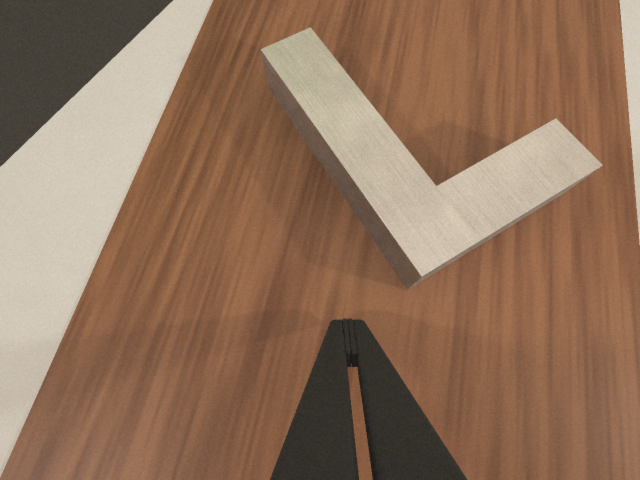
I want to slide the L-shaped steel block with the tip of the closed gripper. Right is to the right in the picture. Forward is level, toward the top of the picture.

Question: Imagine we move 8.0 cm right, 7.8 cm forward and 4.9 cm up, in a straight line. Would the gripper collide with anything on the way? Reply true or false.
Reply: true
